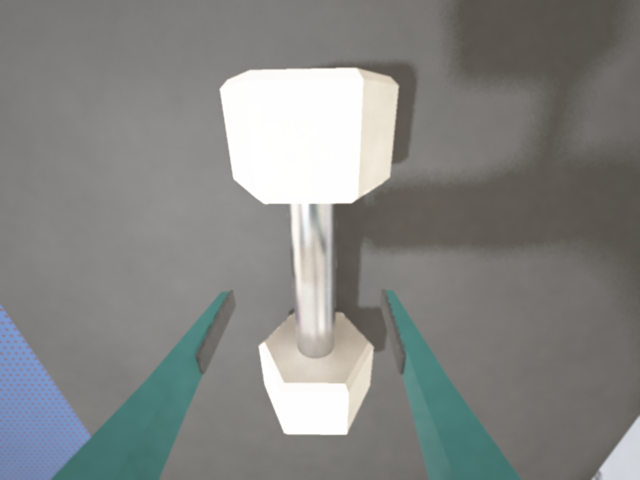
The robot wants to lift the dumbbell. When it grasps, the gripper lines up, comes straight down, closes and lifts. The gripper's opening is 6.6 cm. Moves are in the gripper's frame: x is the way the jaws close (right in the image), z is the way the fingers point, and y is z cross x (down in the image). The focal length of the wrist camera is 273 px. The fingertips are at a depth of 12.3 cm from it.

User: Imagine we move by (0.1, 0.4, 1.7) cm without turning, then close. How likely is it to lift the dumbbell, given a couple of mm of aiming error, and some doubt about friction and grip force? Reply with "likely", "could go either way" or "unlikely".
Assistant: unlikely

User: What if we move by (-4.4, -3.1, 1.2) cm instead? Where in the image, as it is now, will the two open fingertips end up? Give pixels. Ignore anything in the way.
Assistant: (135, 225) and (281, 223)

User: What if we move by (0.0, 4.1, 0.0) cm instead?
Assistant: (247, 361) and (374, 361)
